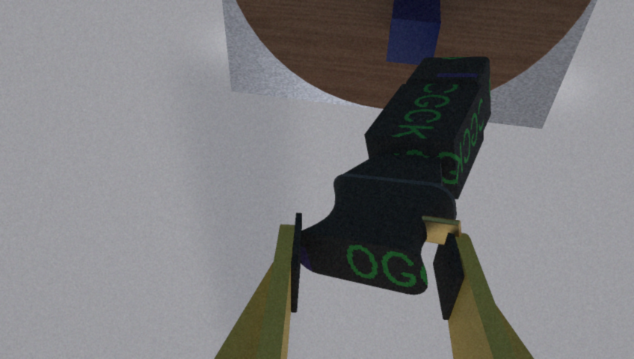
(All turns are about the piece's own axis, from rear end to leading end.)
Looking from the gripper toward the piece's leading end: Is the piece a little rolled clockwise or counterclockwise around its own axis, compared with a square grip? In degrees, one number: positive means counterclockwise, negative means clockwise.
+16

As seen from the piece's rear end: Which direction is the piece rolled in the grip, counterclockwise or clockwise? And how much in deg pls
16 degrees counterclockwise
